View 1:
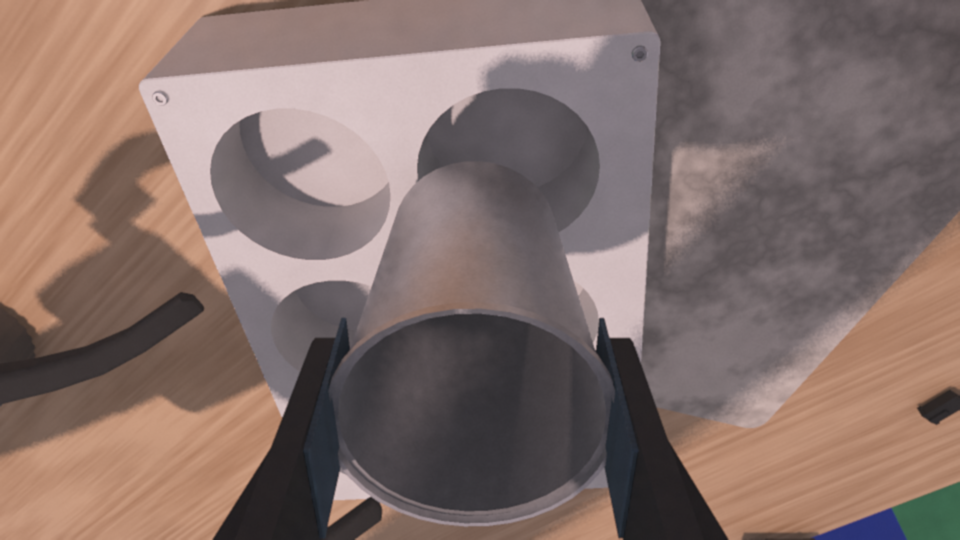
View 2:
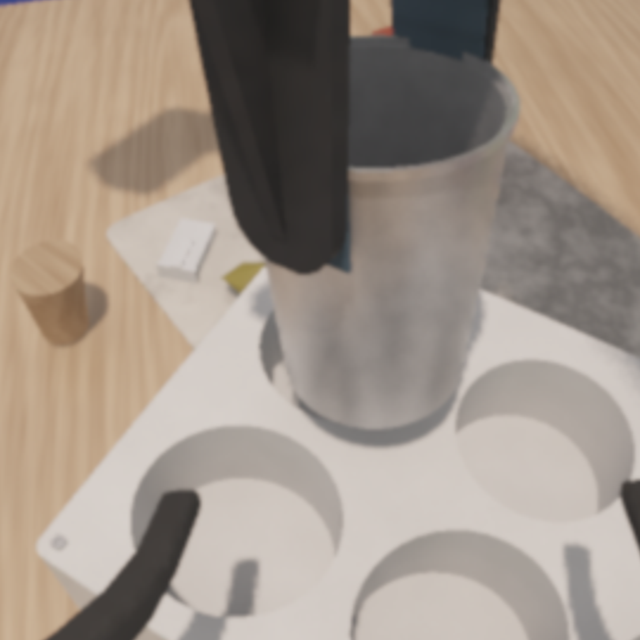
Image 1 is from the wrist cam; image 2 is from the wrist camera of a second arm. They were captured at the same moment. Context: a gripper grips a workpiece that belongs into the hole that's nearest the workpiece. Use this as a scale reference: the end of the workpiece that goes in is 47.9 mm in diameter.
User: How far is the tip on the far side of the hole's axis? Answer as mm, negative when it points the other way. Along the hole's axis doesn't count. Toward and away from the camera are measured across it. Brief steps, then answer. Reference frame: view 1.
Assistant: View 1: tip at (474, 236), hole at (508, 173)
View 2: tip at (374, 357), hole at (350, 346)
Let g be the gap along the axis, d the offset away from view 1's camera, and s the offset to the right in view 1
s ≈ -9.9 mm
In view 1 it looks 18.0 mm out along the axis: 0.52 g + 0.85 d + 0.04 s = 18.0
In view 2 it looks -2.0 mm out along the axis: 0.62 g - 0.35 d + 0.7 s = -2.0
Solving: g = 15.0 mm, d = 12.5 mm
So: 12.5
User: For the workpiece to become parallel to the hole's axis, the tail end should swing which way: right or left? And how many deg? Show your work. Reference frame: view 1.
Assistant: Tip at (474, 236)
50 mm back along its center line: (473, 339)
If it were straight, that would be at (470, 359)
The difference has a component of 3.2 px right
At about 4.2 px/mm, that's 3.2 / 4.2 = 0.8 mm
Its tail end leans asin(0.8 / 50) = 1° that way, so its tip points left
So: Left, 1°
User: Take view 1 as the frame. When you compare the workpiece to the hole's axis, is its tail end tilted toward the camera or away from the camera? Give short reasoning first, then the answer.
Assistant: Tip at (474, 236)
50 mm back along its center line: (473, 339)
If it were straight, that would be at (470, 359)
The difference has a component of 18.9 px toward the camera
At about 2.96 px/mm, that's 18.9 / 2.96 = 6.4 mm
Its tail end leans asin(6.4 / 50) = 7° that way, so its tip points away from the camera
So: Toward
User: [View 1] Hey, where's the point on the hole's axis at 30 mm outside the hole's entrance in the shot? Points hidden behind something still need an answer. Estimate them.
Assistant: (509, 232)
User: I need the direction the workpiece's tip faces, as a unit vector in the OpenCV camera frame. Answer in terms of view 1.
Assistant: [0.00, -0.53, 0.85]
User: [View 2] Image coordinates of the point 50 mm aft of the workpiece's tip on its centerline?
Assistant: (374, 207)
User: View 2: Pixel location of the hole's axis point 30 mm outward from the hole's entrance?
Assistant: (359, 277)
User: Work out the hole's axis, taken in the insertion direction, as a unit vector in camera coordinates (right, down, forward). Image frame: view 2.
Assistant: [-0.04, 0.66, 0.75]
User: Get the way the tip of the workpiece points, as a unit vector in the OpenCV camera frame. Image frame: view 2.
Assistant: [0.06, 0.72, 0.69]
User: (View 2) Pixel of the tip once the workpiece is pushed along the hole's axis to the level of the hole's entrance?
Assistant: (368, 388)
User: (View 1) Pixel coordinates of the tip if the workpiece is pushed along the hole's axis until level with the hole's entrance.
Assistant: (475, 208)
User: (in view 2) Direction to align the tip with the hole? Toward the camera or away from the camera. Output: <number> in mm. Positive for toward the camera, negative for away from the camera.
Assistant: -14.3
